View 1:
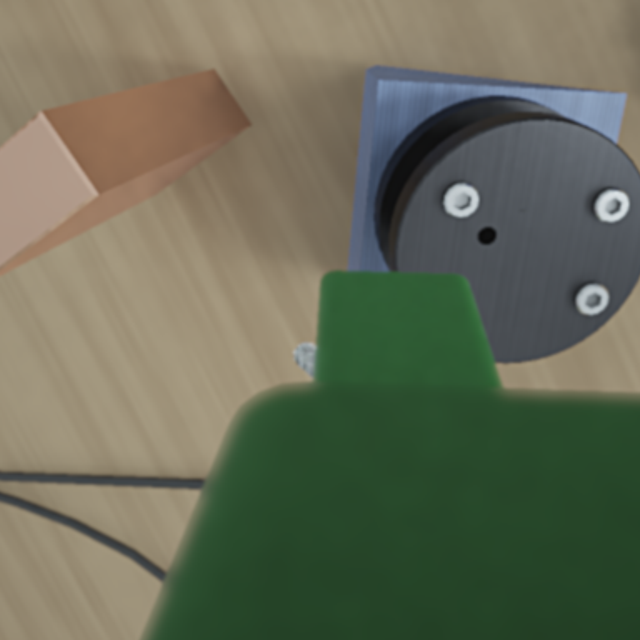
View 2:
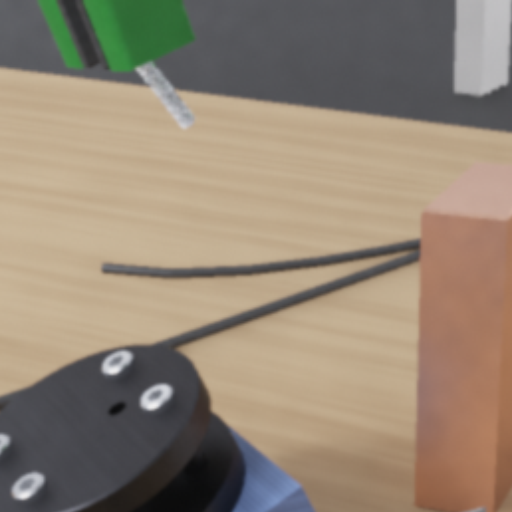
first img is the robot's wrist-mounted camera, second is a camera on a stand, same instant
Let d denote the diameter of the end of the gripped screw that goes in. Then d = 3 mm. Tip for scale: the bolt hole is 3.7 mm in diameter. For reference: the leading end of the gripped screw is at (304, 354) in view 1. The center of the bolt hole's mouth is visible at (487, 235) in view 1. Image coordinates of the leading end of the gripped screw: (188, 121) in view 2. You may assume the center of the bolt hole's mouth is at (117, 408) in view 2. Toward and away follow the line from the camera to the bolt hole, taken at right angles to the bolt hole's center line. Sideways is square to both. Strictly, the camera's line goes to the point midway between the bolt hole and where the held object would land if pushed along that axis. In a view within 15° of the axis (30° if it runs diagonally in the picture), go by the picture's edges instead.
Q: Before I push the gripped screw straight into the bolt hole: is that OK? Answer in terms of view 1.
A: No. Tilt the gripped screw's rear end 19° left and 5° away from the camera, pivoting on its tip. Shift the gripped screw 31.6 mm right and 18.9 mm away from the camera. Then slide it straight in.
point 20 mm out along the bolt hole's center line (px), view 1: (531, 284)
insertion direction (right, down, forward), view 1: [-0.10, -0.30, 0.95]
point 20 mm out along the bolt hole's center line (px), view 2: (66, 324)
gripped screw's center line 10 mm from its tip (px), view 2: (159, 85)
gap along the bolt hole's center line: 39.2 mm
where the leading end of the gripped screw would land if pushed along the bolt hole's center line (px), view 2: (275, 297)
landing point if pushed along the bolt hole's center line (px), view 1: (285, 233)
